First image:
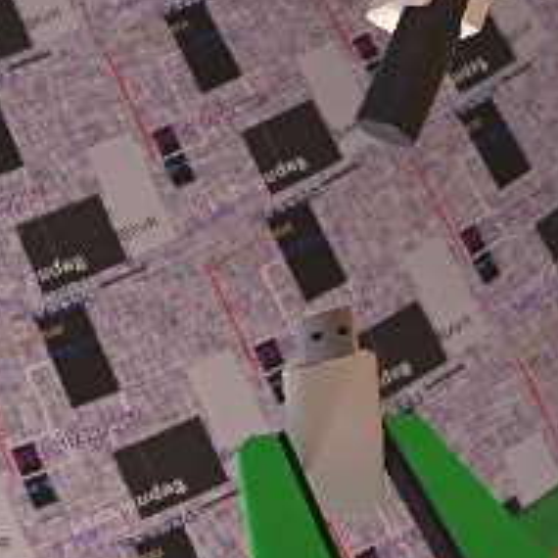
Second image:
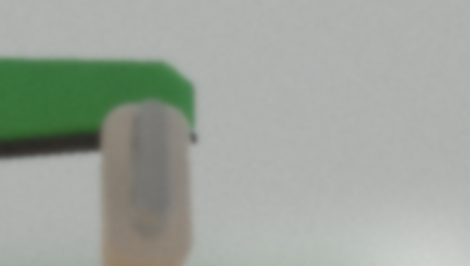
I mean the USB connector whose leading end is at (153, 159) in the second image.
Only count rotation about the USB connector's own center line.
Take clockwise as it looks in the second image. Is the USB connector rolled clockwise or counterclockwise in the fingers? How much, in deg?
Counterclockwise, 2°

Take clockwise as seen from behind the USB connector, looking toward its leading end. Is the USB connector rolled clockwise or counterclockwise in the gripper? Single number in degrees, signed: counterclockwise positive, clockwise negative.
-2

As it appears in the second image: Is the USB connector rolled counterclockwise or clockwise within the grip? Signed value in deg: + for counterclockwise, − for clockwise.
2
